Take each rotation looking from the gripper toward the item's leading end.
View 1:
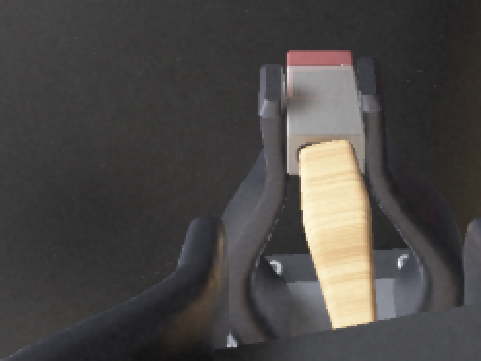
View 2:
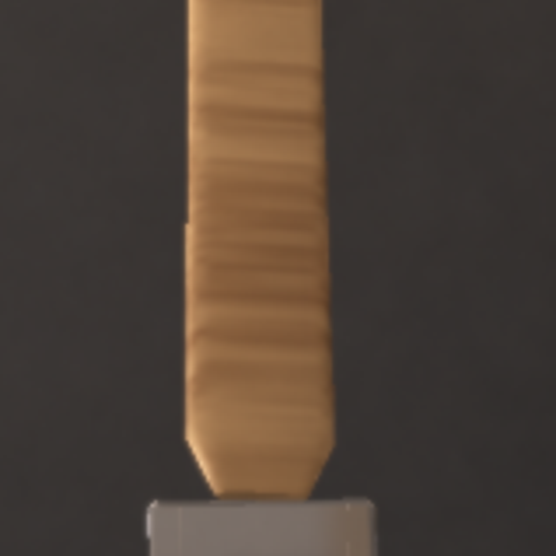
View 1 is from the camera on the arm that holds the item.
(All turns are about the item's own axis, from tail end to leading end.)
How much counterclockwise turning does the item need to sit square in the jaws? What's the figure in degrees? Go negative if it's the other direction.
-11
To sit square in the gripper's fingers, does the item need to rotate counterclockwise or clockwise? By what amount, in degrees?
clockwise, 11°
